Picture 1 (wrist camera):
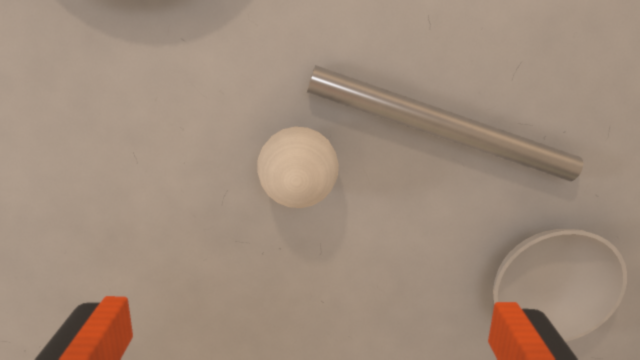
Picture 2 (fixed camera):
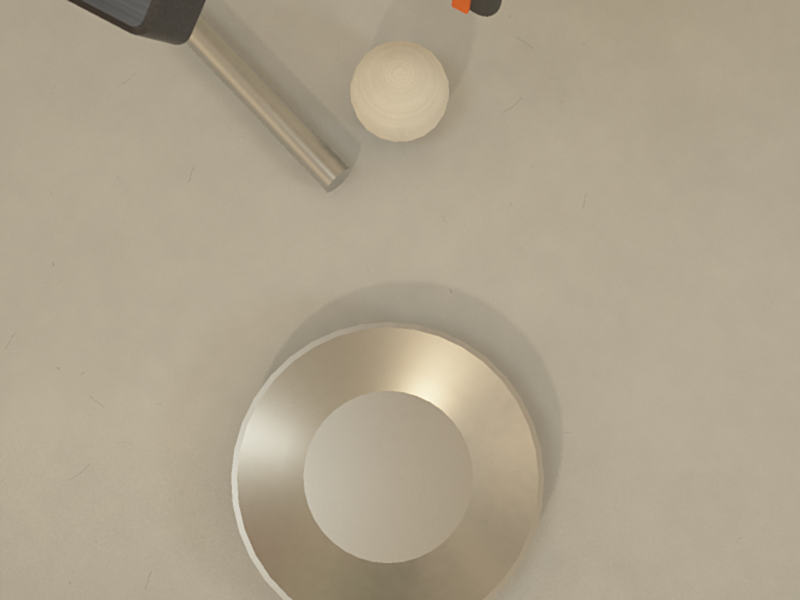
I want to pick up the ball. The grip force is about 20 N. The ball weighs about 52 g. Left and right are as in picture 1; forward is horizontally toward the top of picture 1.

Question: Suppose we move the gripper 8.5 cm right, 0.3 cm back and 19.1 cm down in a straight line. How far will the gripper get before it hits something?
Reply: All the way
